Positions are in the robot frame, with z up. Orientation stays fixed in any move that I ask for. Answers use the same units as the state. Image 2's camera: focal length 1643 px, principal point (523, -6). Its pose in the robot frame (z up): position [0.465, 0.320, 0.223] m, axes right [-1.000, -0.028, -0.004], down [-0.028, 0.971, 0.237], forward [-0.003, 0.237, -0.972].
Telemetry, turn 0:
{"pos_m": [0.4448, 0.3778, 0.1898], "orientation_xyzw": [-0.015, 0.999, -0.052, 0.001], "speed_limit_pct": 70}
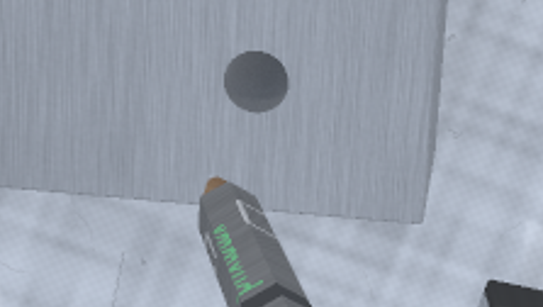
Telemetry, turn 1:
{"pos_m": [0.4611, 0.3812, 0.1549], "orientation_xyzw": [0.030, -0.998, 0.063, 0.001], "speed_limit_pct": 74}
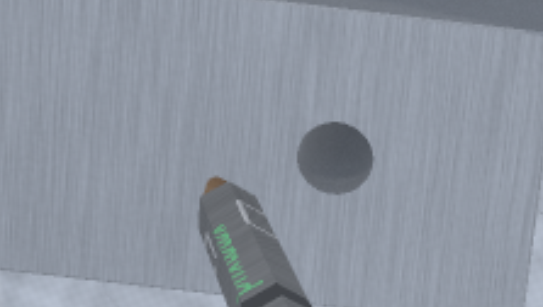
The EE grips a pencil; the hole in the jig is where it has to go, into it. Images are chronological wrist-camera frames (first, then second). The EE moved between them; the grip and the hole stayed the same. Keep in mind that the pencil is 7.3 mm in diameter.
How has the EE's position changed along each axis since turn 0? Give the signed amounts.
[0.0163, 0.0034, -0.0349]
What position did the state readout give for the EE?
[0.4611, 0.3812, 0.1549]
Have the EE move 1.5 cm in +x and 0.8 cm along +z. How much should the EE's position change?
[0.0150, 0.0000, 0.0080]
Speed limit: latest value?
74%
